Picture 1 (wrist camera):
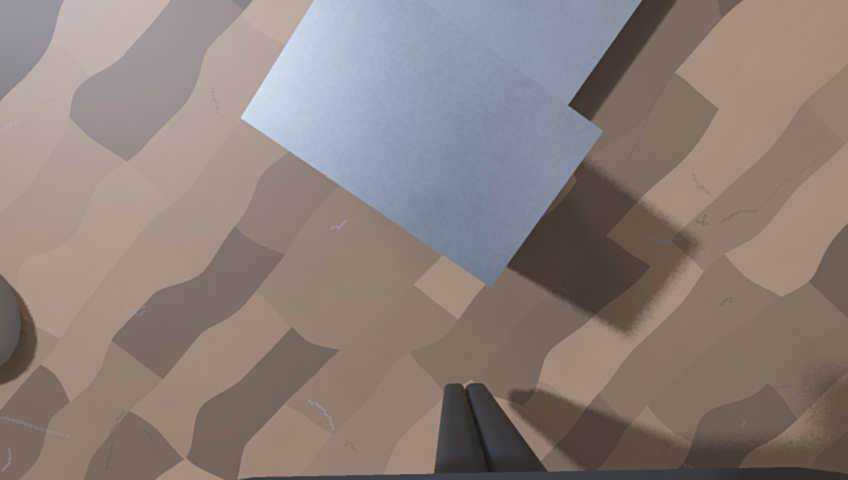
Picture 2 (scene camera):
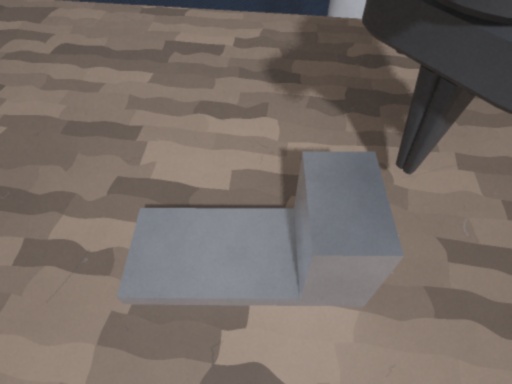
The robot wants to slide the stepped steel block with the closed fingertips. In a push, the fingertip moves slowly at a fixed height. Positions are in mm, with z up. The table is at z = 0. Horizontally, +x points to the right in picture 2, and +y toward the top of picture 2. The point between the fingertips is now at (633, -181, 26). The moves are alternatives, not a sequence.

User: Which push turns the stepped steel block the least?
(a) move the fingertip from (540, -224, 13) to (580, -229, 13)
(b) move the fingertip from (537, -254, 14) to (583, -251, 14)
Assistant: (a)

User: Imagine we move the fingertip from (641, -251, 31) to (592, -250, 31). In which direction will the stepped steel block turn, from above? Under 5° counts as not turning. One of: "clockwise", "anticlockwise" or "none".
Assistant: clockwise

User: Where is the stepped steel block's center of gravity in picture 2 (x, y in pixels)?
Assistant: (292, 239)

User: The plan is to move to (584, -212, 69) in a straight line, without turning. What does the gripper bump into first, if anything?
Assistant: The stepped steel block

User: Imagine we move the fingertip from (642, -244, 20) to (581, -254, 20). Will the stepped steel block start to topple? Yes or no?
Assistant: No

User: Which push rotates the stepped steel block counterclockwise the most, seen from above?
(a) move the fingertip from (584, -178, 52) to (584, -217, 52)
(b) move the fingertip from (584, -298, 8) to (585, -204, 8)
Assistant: (b)

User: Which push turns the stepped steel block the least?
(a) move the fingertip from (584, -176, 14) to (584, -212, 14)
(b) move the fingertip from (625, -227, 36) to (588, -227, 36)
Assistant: (b)

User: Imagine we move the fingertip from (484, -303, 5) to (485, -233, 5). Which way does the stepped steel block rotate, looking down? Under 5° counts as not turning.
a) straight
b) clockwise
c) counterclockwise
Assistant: b

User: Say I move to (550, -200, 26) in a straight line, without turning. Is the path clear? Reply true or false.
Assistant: false

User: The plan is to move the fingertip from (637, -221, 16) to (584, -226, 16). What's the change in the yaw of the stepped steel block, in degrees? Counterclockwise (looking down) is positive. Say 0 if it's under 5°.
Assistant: 0
